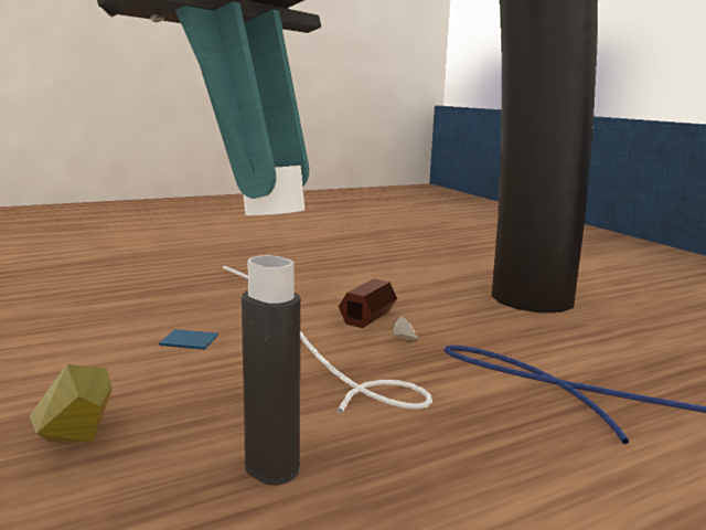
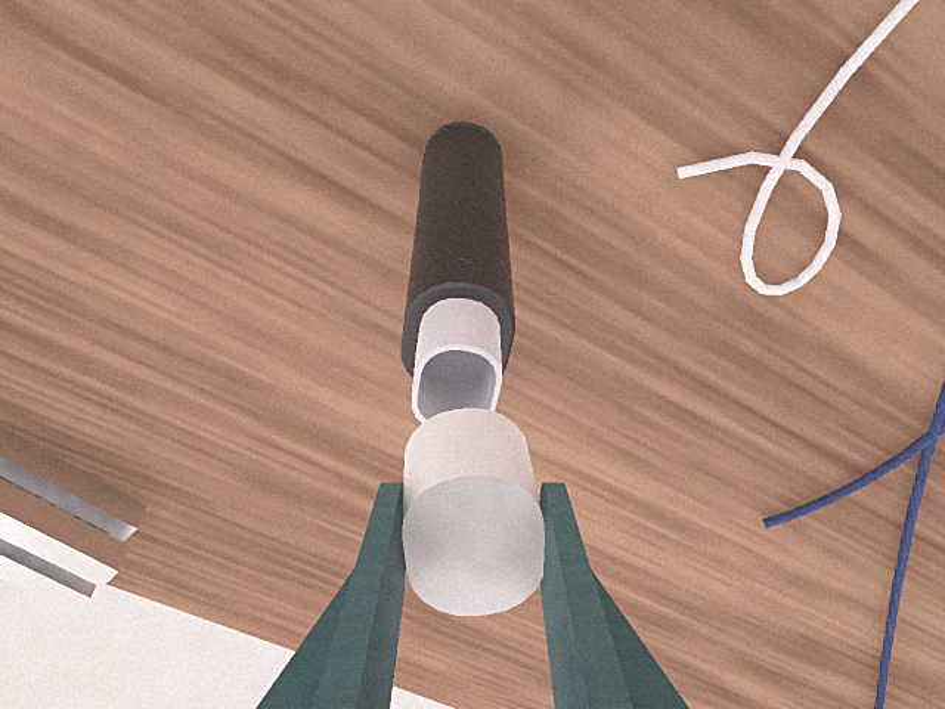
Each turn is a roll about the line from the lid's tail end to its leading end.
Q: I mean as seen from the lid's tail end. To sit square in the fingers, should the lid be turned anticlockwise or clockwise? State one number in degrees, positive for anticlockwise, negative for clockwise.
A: -4
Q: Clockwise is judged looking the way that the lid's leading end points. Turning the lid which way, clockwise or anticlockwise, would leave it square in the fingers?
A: clockwise
